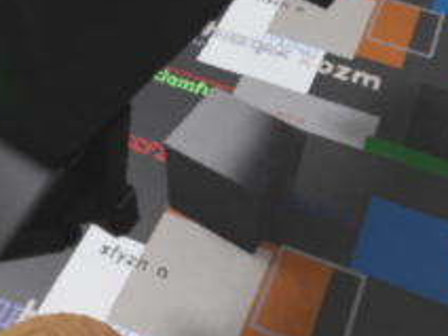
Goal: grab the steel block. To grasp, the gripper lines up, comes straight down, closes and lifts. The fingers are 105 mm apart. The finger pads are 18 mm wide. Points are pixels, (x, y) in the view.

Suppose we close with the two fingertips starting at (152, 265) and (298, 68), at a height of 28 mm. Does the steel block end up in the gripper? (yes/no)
yes
